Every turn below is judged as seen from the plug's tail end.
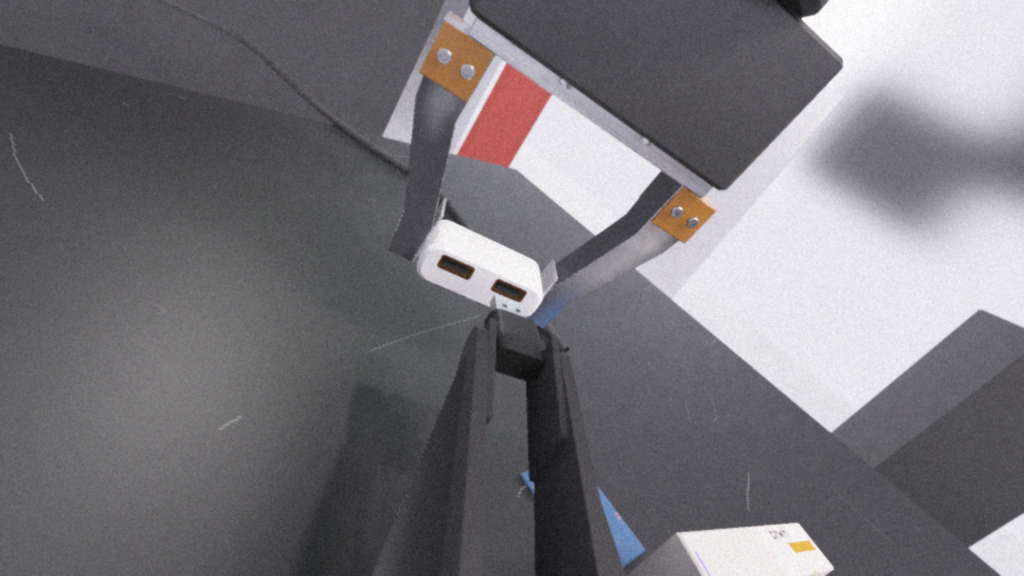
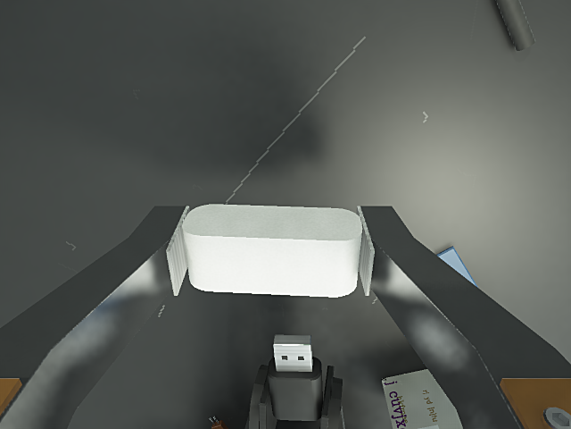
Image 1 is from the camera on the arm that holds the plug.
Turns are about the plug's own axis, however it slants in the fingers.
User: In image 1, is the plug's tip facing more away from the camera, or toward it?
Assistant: Away

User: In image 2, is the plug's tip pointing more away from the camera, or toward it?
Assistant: Toward
